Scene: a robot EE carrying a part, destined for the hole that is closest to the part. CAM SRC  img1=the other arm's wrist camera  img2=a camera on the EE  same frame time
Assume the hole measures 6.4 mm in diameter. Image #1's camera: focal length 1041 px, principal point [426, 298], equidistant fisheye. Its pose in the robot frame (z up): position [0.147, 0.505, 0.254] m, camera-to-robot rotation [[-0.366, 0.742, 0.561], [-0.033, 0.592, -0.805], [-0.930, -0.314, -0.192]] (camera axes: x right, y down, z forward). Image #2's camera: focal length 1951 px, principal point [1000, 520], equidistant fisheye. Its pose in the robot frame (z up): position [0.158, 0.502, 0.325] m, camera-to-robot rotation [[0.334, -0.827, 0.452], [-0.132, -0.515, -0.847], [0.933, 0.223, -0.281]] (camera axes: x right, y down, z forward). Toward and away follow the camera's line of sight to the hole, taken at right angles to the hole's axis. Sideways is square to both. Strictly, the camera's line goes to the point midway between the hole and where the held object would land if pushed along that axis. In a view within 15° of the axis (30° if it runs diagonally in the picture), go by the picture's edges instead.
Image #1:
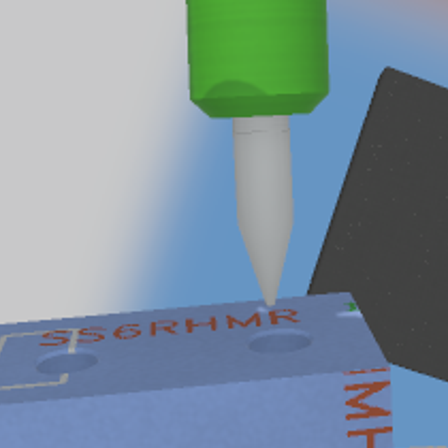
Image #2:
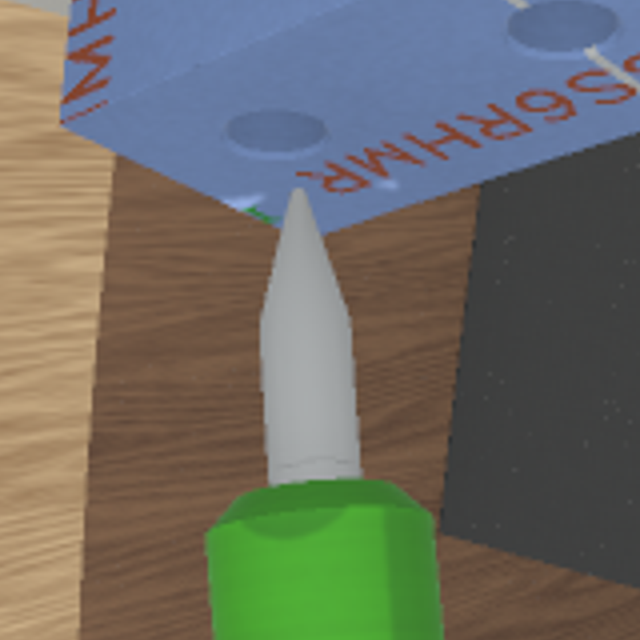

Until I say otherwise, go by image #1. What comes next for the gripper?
Tilt the part's rear end 7 deg nearer to the camera, pivoting on its leading end. Move the part 0.6 mm to the right and 1.7 mm nearer to the camera. Then guide it straight in.
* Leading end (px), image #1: [270, 304]
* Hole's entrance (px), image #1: [279, 340]
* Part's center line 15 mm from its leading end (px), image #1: [262, 157]
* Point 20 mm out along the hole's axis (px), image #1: [266, 145]
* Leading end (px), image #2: [298, 190]
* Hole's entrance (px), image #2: [275, 135]
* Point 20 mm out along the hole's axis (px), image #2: [268, 442]
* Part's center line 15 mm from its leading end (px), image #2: [311, 426]
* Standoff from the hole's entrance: 3.3 mm
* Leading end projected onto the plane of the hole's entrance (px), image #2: [299, 142]
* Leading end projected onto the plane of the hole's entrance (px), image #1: [272, 335]
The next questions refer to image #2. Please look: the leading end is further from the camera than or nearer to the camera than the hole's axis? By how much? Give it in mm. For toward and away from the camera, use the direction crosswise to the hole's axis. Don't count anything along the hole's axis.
1.0 mm further
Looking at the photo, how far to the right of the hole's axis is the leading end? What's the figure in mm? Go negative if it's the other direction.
1.5
